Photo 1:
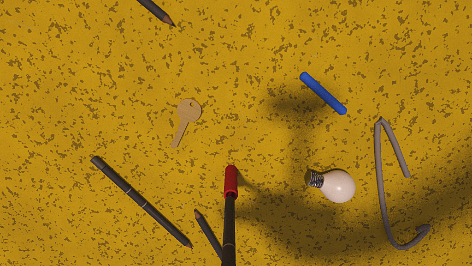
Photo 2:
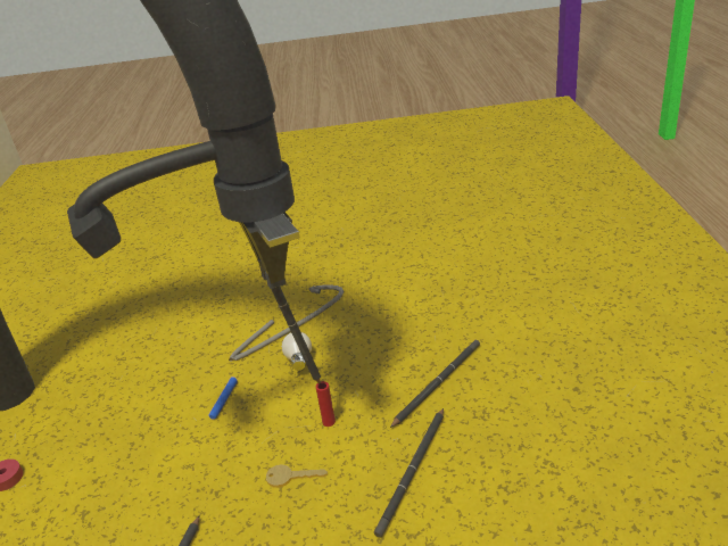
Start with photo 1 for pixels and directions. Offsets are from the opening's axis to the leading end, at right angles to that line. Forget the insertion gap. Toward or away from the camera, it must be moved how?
Away from the camera
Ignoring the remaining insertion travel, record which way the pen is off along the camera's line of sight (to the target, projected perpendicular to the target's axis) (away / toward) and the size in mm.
Toward, 2 mm
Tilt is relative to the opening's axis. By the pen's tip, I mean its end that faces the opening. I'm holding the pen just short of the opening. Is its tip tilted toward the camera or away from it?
Away from the camera.
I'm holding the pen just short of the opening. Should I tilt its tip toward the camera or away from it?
Toward the camera.
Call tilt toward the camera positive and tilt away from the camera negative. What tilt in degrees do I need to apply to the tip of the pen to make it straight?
+11°
